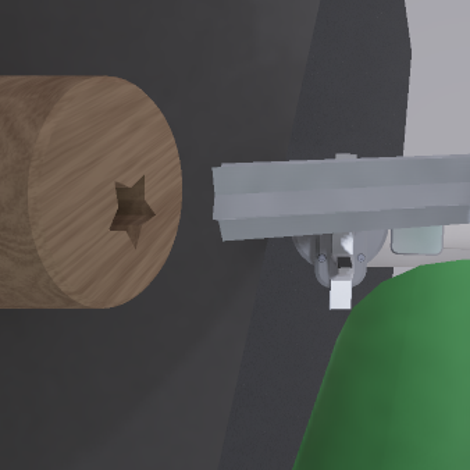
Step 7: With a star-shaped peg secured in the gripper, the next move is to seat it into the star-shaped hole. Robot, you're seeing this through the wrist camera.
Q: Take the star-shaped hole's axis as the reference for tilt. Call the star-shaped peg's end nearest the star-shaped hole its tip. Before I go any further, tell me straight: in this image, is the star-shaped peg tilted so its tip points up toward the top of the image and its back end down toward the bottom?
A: No
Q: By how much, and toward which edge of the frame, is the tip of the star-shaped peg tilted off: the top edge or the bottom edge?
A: 3.5° toward the bottom edge
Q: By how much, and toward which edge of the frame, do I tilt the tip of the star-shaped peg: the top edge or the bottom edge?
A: 3.5° toward the top edge
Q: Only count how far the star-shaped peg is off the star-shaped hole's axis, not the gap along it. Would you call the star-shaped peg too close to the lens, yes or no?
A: Yes
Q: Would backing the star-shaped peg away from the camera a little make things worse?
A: No
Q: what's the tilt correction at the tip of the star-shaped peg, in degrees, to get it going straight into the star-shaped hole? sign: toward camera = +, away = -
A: -14.3°
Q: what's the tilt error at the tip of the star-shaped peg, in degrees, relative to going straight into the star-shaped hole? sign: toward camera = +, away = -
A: +14.3°
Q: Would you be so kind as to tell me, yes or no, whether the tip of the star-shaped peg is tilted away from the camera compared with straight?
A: No
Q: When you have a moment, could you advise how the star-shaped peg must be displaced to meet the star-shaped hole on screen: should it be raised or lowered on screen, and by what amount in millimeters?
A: Lowered, 2.8 mm
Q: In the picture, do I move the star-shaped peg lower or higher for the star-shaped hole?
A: Move it lower in the picture.
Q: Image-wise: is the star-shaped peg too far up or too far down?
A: Too far up
